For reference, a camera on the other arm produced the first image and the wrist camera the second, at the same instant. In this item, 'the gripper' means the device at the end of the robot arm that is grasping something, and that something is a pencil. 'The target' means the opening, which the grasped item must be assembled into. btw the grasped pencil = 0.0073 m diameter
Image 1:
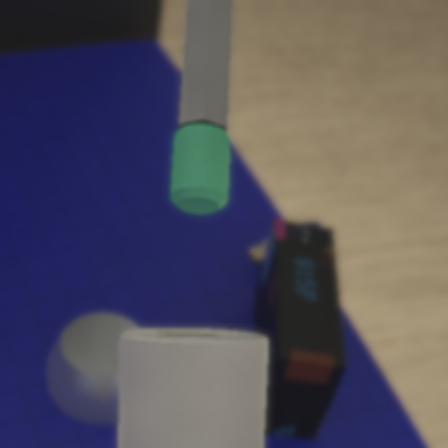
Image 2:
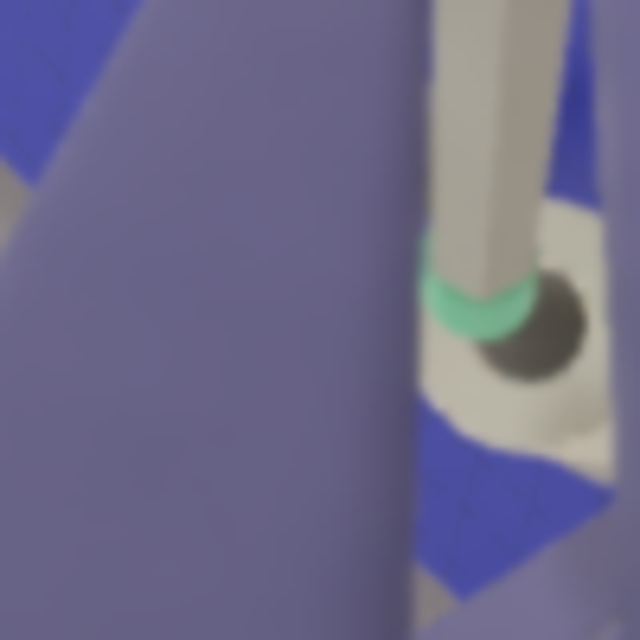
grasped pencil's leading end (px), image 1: [198, 205]
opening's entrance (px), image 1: [194, 333]
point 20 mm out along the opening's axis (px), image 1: [198, 175]
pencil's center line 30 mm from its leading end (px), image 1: [208, 18]
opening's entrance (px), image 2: [529, 323]
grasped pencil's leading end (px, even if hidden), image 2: [479, 291]
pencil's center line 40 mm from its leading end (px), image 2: [493, 94]
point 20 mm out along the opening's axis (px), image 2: [443, 294]
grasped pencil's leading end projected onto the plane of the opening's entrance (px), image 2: [546, 315]
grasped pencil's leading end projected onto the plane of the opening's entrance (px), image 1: [195, 332]
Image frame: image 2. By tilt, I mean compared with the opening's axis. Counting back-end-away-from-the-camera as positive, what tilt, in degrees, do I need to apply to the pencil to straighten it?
14 degrees
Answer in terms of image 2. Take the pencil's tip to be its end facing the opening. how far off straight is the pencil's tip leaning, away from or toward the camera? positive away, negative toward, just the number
+14°
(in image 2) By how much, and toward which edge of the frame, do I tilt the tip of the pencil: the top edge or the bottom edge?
15° toward the top edge
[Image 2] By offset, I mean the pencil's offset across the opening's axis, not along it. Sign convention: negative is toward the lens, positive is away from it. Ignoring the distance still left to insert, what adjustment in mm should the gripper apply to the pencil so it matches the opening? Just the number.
1
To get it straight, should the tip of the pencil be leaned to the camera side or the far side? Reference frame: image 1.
Lean it 20° to the far side.
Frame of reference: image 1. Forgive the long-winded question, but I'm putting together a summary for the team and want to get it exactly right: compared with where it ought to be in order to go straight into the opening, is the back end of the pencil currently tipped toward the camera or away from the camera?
Away
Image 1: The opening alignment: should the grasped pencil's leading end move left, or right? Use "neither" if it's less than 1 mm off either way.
neither
